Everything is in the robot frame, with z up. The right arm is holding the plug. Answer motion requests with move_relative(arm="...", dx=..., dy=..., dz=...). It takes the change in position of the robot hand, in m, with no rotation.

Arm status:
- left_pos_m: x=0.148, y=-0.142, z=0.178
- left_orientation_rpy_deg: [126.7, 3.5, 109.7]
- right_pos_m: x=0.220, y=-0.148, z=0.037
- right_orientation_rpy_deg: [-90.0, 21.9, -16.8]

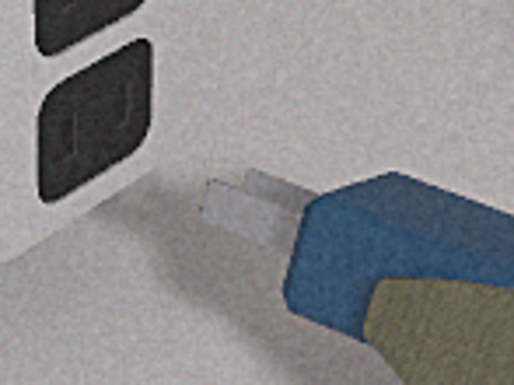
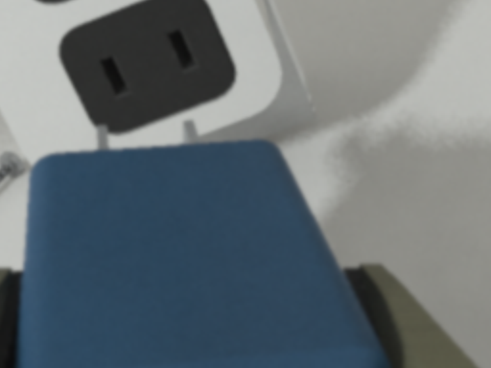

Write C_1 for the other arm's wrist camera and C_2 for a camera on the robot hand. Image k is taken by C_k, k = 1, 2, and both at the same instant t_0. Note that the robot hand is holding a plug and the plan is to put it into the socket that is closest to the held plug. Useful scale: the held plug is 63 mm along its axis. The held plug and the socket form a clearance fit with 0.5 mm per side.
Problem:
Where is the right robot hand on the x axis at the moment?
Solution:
0.220 m
